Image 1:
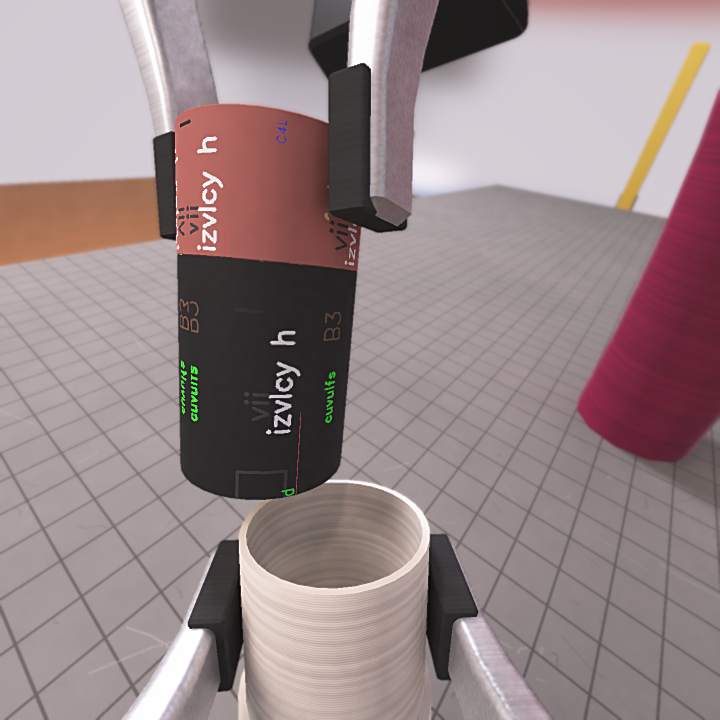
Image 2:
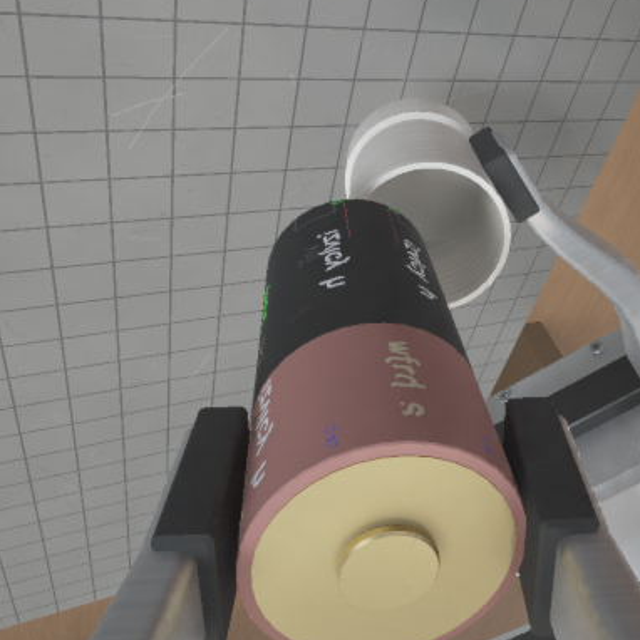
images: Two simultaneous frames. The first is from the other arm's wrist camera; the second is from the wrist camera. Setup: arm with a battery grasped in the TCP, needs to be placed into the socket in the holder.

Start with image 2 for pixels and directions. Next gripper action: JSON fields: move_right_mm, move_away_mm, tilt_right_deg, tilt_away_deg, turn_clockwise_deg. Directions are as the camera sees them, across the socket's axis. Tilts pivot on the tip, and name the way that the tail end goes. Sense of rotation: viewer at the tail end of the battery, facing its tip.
{"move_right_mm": 17.2, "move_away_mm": -0.3, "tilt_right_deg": -6, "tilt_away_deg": -1, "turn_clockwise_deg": 0}
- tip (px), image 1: (264, 456)
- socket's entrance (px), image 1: (335, 523)
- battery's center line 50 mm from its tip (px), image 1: (274, 210)
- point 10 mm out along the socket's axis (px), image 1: (335, 475)
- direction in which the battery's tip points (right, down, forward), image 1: [-0.09, 0.97, 0.21]
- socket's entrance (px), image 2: (428, 240)
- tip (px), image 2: (349, 271)
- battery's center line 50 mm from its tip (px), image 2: (376, 478)
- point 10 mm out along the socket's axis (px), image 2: (432, 262)
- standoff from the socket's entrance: 11 mm
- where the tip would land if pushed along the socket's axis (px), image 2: (350, 246)
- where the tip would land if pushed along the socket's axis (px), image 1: (266, 503)
